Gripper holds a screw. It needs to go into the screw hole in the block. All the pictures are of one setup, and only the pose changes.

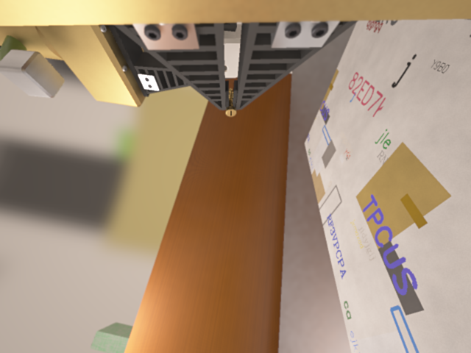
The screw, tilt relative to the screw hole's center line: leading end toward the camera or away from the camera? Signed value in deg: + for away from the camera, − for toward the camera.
0
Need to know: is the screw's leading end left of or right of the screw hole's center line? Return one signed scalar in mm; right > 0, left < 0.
4
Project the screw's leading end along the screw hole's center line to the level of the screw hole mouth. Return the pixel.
(229, 66)
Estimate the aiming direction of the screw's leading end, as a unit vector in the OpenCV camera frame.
[-0.02, -0.90, 0.43]
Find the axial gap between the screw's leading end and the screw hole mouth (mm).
28 mm

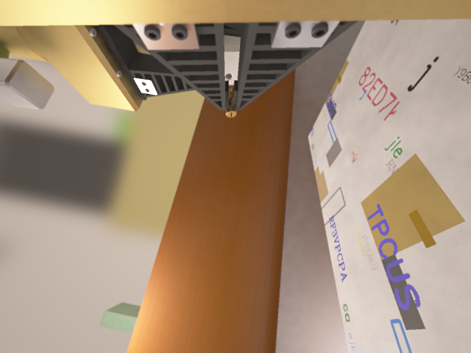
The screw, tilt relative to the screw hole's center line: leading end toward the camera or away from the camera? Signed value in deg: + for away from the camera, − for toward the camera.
-3
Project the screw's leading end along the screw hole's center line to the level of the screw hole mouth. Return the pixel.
(229, 79)
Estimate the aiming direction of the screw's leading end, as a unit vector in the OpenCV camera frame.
[-0.06, -0.95, 0.31]
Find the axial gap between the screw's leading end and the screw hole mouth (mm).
10 mm

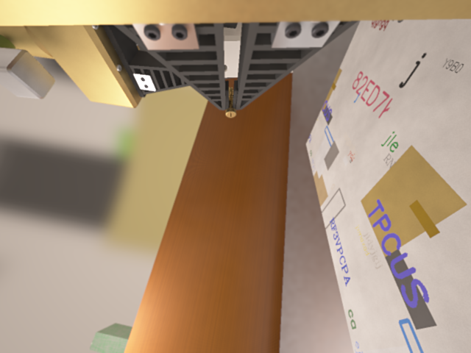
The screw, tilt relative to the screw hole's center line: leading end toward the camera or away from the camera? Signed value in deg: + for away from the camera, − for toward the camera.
-8
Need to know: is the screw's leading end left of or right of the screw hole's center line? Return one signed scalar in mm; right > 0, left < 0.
4
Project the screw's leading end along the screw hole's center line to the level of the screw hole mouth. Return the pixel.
(229, 70)
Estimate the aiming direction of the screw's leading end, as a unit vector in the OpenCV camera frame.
[-0.02, -0.96, 0.29]
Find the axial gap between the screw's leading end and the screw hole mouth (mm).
21 mm
